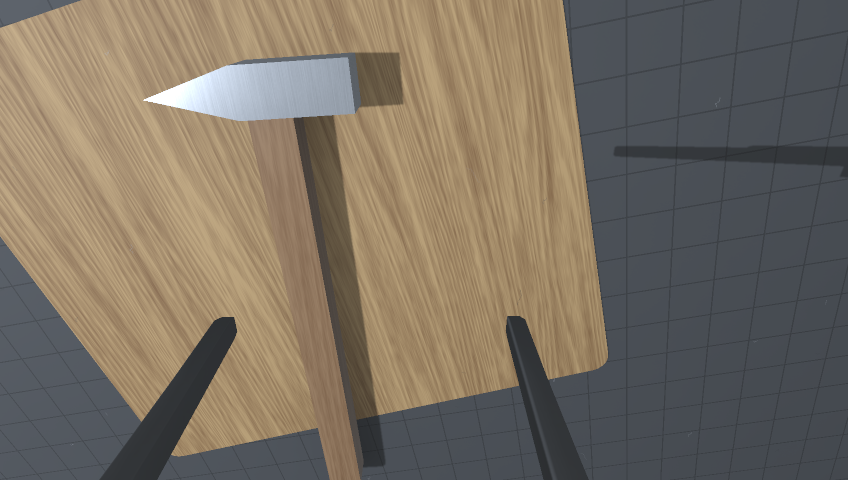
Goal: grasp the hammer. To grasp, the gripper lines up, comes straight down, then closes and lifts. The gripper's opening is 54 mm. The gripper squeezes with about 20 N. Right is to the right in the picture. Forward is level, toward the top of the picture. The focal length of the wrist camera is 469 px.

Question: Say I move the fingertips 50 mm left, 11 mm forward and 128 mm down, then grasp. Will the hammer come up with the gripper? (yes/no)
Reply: yes
